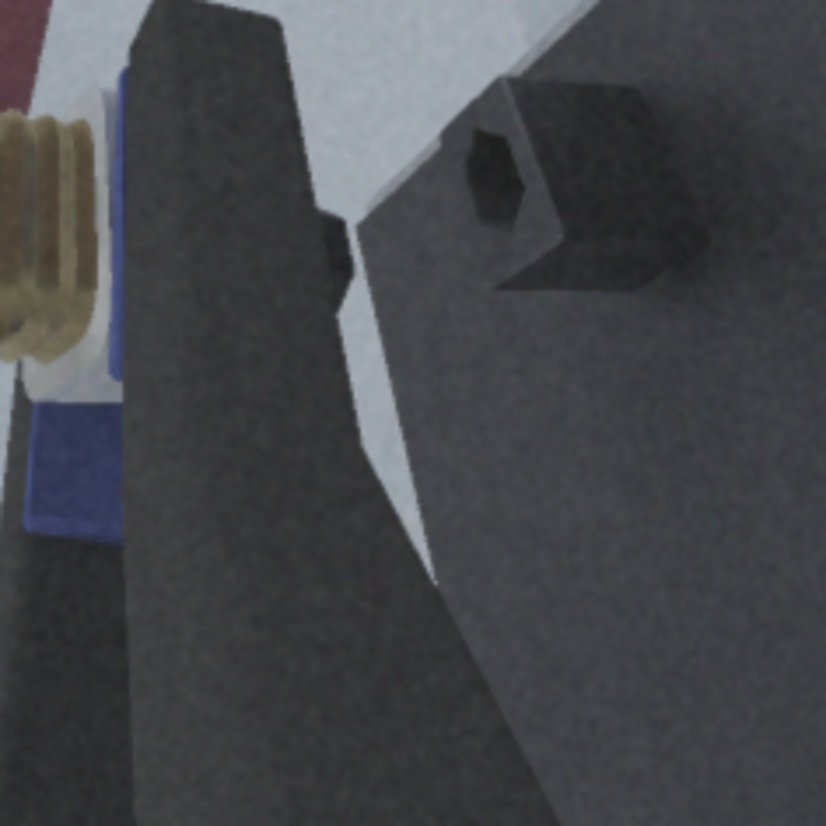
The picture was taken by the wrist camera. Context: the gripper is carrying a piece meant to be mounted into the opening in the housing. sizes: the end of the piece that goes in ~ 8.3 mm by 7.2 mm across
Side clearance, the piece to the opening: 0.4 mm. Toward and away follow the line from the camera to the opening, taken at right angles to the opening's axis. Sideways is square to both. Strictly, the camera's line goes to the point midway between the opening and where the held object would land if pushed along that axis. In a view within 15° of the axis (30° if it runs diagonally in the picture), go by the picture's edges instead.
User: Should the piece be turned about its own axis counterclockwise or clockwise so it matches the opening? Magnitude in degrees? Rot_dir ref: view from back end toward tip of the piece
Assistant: Counterclockwise, 1.5 deg

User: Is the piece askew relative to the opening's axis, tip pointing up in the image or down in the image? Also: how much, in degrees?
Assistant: Down, 2.7 deg

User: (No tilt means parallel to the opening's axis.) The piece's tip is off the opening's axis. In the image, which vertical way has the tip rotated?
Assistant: Down

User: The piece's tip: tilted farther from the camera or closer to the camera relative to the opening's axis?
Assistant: Farther

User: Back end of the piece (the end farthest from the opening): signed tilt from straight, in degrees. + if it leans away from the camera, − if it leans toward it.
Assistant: -7.5°
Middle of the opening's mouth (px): (492, 179)
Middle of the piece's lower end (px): (329, 258)
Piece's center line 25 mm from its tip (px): (70, 236)
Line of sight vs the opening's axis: 54.5 deg
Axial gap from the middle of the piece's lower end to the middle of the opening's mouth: 18.3 mm
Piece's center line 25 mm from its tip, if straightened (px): (57, 252)
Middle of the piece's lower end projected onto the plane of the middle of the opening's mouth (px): (505, 262)
